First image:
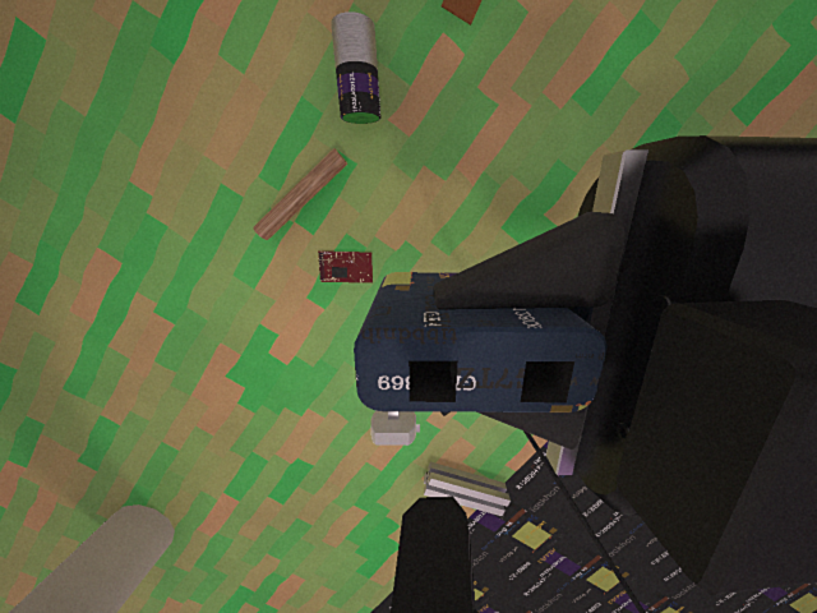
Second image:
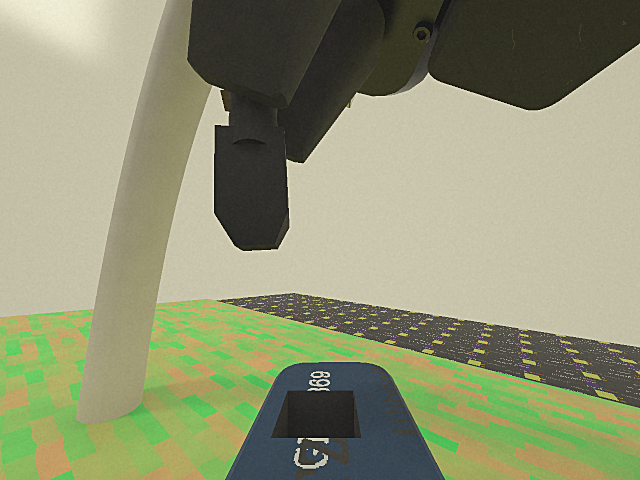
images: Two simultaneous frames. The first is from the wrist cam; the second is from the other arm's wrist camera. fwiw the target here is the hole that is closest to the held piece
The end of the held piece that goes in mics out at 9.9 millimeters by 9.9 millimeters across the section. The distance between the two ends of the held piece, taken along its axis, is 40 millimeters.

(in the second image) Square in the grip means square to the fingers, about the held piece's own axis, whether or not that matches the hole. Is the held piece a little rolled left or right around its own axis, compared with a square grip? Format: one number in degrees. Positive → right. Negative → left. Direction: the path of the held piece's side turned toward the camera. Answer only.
9

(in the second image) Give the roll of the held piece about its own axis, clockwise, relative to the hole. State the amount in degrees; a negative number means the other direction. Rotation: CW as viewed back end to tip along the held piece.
-9

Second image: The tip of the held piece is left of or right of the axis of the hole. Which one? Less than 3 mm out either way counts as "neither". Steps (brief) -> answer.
Tip at [258, 247], hole at [318, 410]
Gap along the axis ≈ 24.1 mm
Pushed straight in, it lands at [254, 411]
Its miss has a component of 64.2 px left
Scale that way ≈ 6.93 px/mm
Offset = 64.2 / 6.93 = 9.3 mm
Final answer: Left

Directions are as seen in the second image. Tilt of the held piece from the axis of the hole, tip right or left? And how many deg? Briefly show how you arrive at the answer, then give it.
Tip at [258, 247]
20 mm back along its center line: [255, 131]
If it were straight, that would be at [260, 125]
The difference has a component of 6.6 px left
At about 6.25 px/mm, that's 6.6 / 6.25 = 1.1 mm
Its back end leans asin(1.1 / 20) = 3° that way, so its tip points right
Final answer: Right, 3°

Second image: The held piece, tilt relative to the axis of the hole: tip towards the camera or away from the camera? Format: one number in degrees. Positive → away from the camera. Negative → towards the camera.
-5

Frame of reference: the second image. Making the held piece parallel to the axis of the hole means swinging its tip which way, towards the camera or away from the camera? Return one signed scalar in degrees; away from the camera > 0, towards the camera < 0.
5
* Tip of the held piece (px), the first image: [438, 507]
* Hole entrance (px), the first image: [432, 381]
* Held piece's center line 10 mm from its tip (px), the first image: [437, 577]
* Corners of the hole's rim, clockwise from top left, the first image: [408, 360], [458, 360], [455, 402], [408, 401]
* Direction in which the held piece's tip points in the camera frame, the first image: [0.07, -0.40, 0.91]
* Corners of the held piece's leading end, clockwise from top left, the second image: [234, 245], [274, 243], [277, 249], [243, 251]
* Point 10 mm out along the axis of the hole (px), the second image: [318, 340]
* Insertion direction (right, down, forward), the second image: [0.01, 1.00, -0.09]
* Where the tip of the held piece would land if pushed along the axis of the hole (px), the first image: [433, 414]
